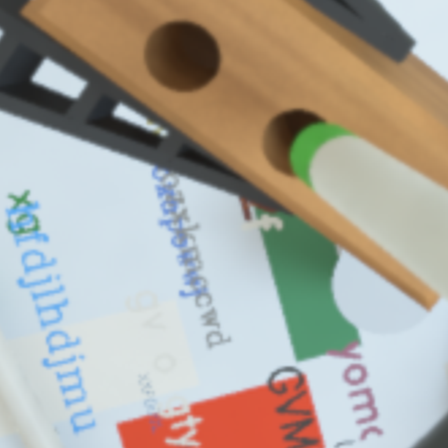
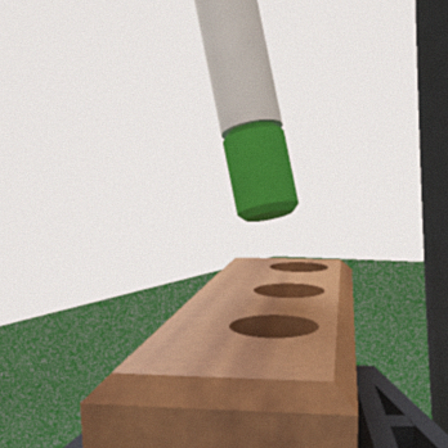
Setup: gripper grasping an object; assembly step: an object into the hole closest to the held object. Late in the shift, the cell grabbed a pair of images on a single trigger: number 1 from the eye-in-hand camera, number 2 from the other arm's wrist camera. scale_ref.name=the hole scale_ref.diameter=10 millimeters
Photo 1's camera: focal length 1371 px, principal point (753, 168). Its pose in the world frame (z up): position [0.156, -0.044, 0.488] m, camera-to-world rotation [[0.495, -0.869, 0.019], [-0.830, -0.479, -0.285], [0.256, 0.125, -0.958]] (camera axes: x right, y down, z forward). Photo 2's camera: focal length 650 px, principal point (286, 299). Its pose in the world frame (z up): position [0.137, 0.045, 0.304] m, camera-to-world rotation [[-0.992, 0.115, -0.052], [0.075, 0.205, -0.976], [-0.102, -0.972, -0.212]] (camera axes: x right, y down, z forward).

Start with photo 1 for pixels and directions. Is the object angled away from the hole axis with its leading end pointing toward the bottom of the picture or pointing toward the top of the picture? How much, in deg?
1° down
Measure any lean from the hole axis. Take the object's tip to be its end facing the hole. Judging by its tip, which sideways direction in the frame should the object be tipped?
Right
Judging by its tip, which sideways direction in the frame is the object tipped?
Left
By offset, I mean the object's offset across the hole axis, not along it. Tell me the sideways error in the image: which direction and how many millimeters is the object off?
Right, 4.5 mm
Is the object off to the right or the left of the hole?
It's off to the right.
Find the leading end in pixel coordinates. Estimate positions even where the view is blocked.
(323, 154)
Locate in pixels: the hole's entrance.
(298, 143)
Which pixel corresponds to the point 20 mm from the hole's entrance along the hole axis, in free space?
(278, 174)
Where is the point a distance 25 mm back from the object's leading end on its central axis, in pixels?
(371, 188)
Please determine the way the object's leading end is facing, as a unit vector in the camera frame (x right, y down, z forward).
[-0.50, -0.17, 0.85]
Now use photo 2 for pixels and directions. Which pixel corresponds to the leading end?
(269, 216)
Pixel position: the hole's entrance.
(289, 290)
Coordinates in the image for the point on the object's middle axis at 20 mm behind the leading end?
(241, 80)
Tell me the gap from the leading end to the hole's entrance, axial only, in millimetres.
10.0
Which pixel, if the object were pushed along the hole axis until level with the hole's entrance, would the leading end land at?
(269, 285)
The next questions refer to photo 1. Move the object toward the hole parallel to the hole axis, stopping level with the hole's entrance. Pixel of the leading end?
(331, 140)
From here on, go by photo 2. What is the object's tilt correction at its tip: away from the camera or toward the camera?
The tip needs 15° away from the camera.
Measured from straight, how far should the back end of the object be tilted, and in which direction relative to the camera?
15°, toward the camera
